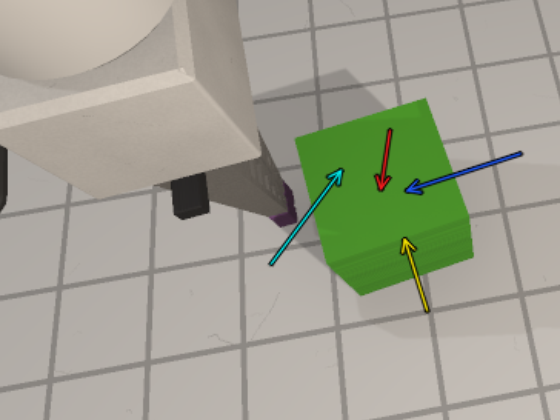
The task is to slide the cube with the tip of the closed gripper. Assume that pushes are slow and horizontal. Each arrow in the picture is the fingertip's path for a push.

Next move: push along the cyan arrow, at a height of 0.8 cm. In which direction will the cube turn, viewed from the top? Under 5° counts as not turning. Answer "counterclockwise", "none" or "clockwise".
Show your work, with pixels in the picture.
The push goes from (271, 264) to (340, 170).
In the picture, it goes mostly up.
The center of mass is at (391, 202). Projected to the push's height, it's at (398, 218).
The push's line passes left of the center of mass.
Pushing up, left of the center of mass, turns it clockwise.
Answer: clockwise
